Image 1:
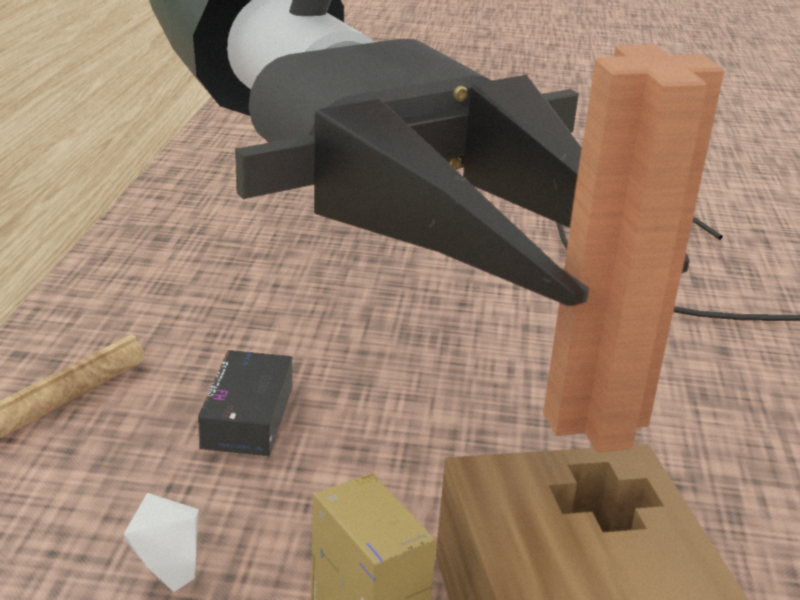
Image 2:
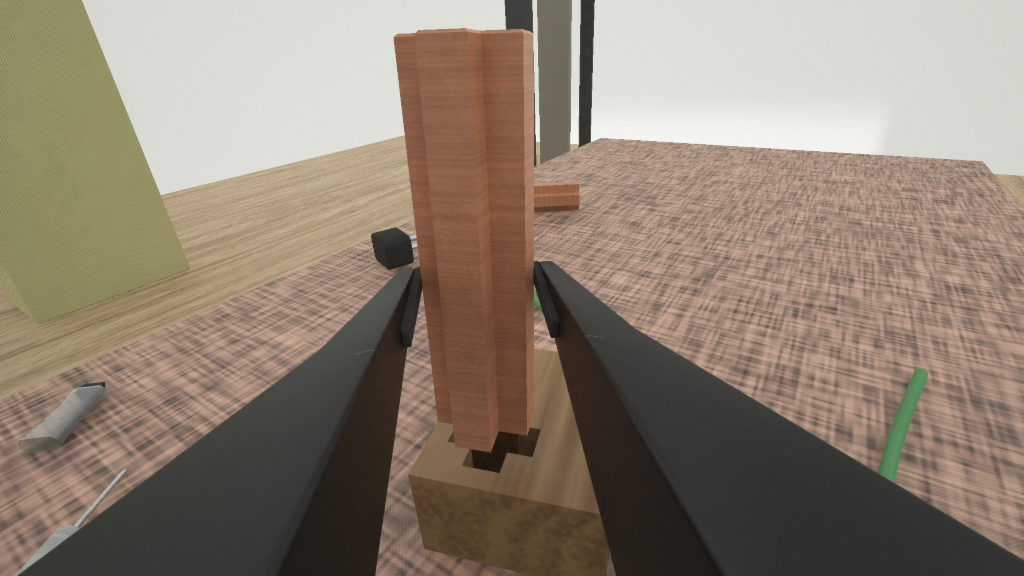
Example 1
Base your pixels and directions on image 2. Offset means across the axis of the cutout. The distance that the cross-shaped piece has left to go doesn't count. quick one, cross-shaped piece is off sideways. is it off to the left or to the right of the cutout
to the left

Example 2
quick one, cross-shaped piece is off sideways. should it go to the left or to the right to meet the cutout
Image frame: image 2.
to the right

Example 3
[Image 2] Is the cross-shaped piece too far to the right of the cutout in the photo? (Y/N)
N

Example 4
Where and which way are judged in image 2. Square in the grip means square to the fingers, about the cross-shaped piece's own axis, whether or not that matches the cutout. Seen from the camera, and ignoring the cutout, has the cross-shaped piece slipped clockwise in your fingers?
Yes

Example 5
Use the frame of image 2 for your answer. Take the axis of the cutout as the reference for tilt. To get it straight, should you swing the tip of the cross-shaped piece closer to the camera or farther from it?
farther

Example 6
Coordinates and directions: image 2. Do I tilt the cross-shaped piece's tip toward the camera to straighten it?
No.

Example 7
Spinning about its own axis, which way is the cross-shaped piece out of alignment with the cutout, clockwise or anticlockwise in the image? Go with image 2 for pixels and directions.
It's out anticlockwise.

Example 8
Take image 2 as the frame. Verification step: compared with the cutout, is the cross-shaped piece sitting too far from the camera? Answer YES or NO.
NO

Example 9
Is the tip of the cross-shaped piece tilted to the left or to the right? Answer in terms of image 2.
The tip is tilted to the left.
